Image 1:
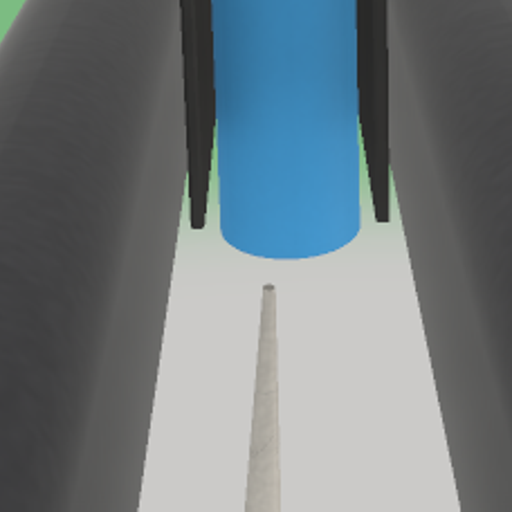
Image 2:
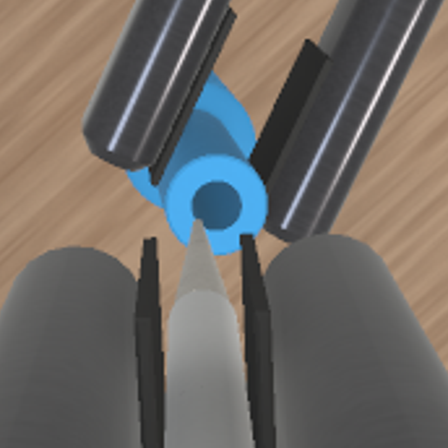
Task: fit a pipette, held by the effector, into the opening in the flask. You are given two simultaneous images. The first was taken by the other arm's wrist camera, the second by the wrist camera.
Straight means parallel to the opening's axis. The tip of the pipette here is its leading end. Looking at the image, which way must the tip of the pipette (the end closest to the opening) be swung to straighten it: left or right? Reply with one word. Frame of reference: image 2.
left
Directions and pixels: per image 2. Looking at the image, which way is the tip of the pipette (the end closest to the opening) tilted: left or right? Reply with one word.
right
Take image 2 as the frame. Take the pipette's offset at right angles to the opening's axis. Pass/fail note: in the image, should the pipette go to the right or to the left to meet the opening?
To the right
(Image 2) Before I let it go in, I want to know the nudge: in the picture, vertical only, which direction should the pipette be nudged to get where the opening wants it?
Up
